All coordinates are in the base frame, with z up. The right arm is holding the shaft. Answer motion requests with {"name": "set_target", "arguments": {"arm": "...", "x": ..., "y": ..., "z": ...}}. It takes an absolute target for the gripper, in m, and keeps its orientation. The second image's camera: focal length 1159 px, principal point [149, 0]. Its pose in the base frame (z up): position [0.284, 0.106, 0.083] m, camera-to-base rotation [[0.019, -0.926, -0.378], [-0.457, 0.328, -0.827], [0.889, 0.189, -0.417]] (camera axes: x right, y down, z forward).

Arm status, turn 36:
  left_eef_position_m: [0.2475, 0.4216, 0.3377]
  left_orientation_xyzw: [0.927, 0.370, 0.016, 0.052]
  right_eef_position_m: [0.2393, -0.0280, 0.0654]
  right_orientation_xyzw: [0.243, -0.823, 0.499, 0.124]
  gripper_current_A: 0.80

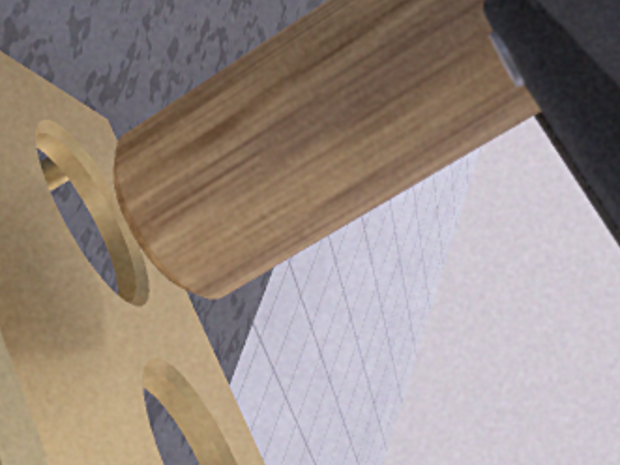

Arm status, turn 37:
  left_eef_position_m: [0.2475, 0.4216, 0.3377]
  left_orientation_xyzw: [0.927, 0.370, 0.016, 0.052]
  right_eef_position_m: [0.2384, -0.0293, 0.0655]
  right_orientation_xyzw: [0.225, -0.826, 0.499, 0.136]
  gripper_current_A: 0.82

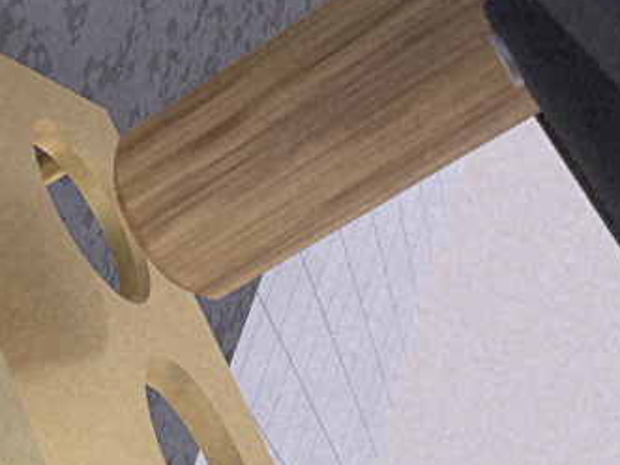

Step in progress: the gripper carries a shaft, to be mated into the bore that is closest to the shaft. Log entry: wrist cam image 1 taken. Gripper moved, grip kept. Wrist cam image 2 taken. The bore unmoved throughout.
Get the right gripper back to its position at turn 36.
{"name": "set_target", "arguments": {"arm": "right", "x": 0.2393, "y": -0.0280, "z": 0.0654}}

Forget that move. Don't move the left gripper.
{"name": "set_target", "arguments": {"arm": "left", "x": 0.2475, "y": 0.4216, "z": 0.3377}}
